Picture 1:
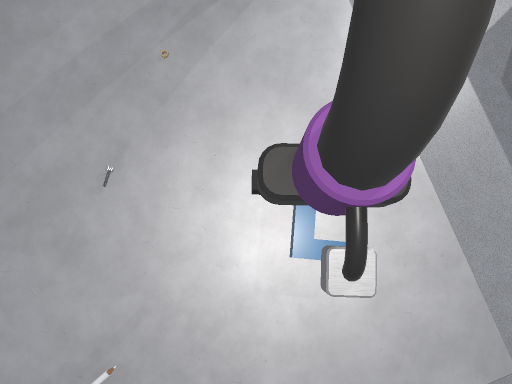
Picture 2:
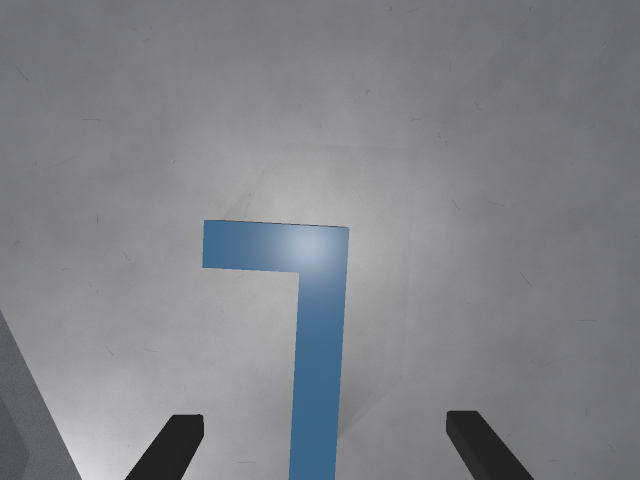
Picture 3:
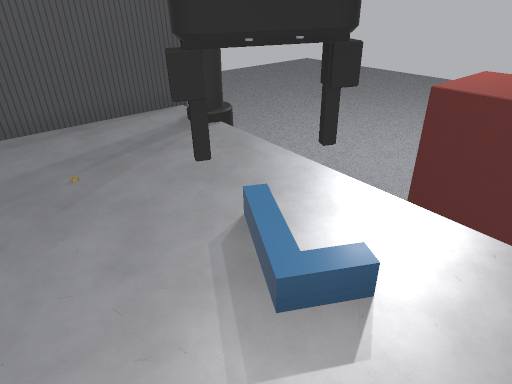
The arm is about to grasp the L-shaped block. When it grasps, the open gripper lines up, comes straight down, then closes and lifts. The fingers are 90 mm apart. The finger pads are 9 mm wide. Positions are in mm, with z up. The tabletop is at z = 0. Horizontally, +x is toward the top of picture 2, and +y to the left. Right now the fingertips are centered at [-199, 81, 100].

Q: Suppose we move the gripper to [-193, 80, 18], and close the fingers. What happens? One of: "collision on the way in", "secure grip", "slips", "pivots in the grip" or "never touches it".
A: secure grip

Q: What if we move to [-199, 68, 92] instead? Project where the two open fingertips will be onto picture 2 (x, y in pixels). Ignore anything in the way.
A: [244, 413] and [471, 410]

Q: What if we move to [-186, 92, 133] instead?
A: [129, 444] and [446, 439]
